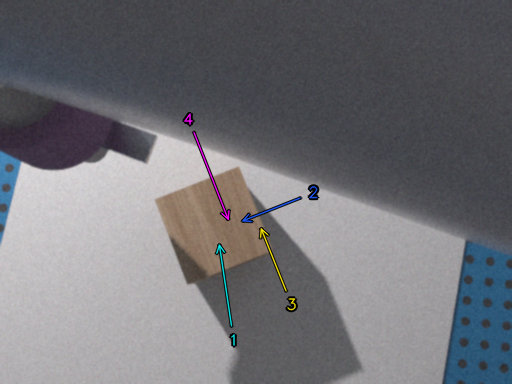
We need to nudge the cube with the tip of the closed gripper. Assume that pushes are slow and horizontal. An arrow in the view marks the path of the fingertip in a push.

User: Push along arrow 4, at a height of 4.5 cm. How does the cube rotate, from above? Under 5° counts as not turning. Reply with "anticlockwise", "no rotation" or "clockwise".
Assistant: clockwise
